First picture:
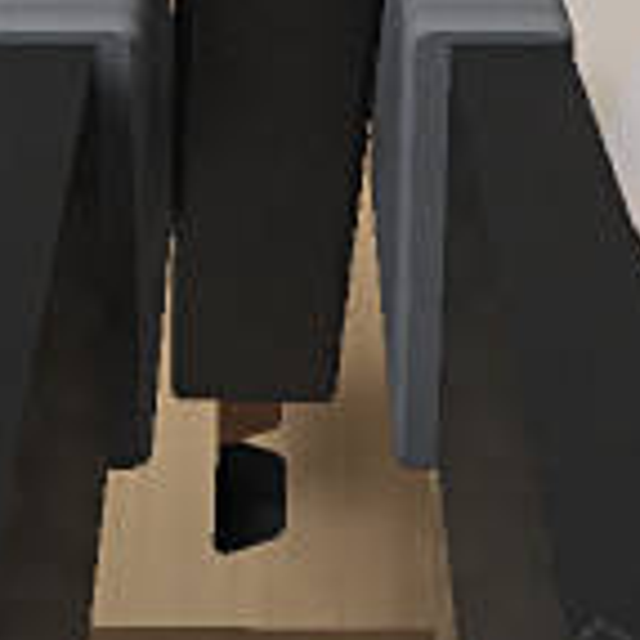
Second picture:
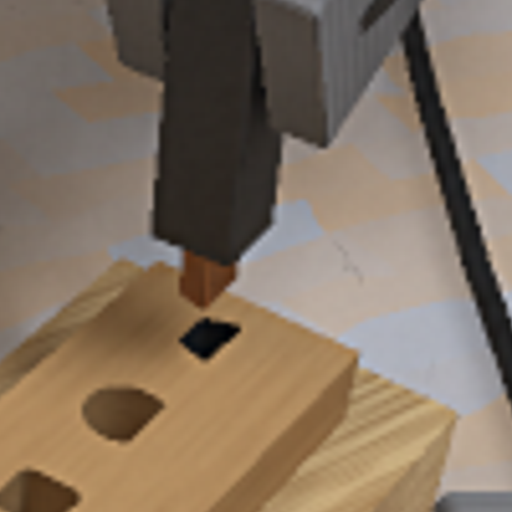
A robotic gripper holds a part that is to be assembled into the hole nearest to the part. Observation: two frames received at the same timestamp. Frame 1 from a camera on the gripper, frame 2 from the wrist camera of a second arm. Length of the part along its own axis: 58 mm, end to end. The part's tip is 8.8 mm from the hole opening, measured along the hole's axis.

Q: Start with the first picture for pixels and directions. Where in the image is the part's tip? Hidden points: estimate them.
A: (249, 392)
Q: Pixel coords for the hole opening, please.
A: (250, 494)
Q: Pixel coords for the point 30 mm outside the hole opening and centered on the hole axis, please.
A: (246, 258)
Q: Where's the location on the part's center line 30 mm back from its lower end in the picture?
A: (267, 121)
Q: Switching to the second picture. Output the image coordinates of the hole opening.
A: (207, 336)
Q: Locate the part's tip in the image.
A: (205, 288)
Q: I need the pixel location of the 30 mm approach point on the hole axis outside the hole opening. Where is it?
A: (244, 121)
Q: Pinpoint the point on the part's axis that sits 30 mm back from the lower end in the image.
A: (229, 60)
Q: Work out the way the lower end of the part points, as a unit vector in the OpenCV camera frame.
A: [-0.06, 0.75, 0.66]
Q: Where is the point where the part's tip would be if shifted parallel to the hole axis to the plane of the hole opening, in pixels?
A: (195, 349)
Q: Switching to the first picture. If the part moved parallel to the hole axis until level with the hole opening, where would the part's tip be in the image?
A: (250, 455)
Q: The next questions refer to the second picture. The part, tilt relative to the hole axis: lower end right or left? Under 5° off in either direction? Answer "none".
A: none
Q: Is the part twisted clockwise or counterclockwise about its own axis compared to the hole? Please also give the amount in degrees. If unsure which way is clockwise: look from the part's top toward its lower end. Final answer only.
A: Counterclockwise, 1°
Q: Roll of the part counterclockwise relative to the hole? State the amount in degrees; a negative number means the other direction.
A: 1
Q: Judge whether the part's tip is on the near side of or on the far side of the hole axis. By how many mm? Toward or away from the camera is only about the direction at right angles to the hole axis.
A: Near side, 2.7 mm
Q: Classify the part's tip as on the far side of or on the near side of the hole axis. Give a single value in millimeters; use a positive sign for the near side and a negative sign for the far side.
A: 2.7
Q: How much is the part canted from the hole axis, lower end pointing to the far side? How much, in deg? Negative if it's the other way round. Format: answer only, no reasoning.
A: 0
